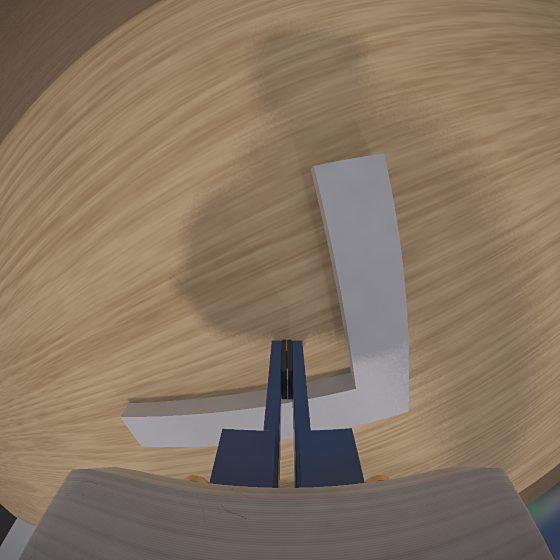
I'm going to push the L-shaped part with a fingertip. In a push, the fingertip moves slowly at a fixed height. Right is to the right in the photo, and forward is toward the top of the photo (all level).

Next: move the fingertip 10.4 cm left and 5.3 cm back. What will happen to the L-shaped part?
It slides along with almost no turn.

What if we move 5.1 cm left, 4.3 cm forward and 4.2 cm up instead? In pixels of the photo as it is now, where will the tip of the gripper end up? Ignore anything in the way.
(117, 298)

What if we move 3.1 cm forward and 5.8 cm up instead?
(289, 376)
